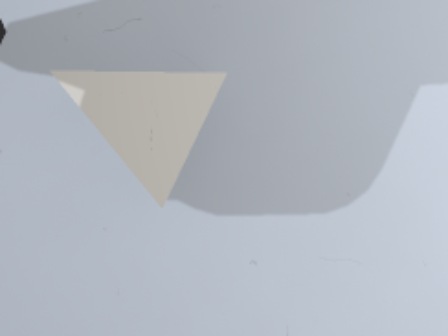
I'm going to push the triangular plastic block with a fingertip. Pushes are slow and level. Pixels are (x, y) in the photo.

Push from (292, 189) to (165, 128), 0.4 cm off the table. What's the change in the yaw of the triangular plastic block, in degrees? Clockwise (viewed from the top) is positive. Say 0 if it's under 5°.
0
